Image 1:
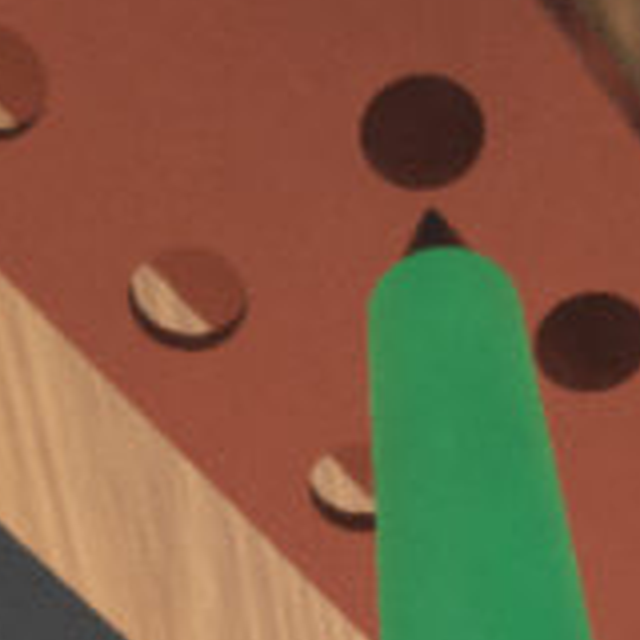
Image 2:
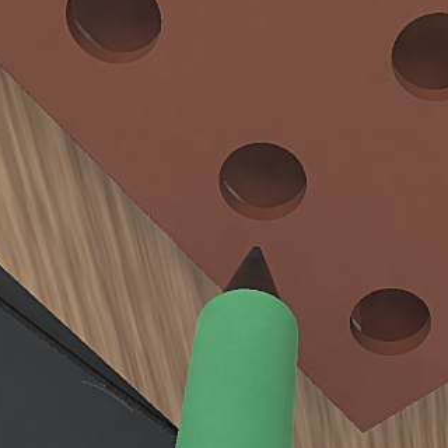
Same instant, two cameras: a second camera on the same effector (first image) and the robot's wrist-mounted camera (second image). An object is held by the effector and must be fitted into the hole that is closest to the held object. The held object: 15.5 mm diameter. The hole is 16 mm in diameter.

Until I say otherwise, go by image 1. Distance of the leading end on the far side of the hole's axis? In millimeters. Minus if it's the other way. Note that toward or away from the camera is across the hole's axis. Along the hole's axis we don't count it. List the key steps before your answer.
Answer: Image 1: leading end at (431, 213), hole at (422, 133)
Image 2: leading end at (256, 250), hole at (262, 182)
Let g be the gap along the axis, d the offset away from image 1's camera, and s the offset to the right in image 1
s ≈ -0.2 mm
In image 1 it looks 9.1 mm out along the axis: 0.39 g + 0.92 d = 9.1
In image 2 it looks 11.2 mm out along the axis: 0.47 g - 0.85 d + 0.25 s = 11.2
Solving: g = 23.7 mm, d = -0.1 mm
Answer: -0.1
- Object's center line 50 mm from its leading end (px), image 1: (462, 463)
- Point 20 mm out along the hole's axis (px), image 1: (431, 200)
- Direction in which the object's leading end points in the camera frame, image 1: [0.00, -0.50, 0.87]
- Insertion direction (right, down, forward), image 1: [0.00, -0.50, 0.87]
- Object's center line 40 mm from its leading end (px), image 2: (240, 396)
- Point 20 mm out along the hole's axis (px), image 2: (256, 238)
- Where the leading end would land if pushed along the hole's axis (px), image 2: (263, 182)
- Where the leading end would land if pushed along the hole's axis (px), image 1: (420, 133)
